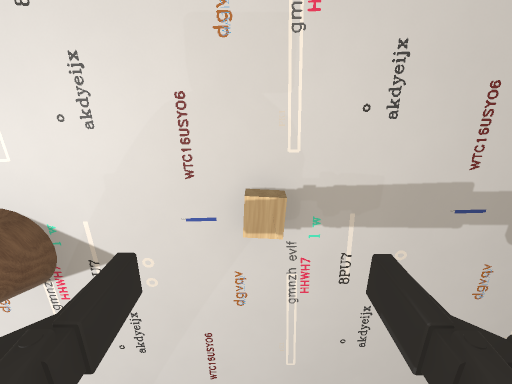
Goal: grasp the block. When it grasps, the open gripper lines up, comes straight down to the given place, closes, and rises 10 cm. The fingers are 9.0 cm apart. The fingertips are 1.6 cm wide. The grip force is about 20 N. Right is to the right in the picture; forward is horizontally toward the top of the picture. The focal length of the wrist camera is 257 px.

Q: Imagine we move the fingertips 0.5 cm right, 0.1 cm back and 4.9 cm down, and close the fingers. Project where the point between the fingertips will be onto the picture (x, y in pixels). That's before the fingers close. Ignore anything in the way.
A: (264, 223)

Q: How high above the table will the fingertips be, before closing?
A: 1.7 cm

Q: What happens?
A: The fingers miss it, and close on air.
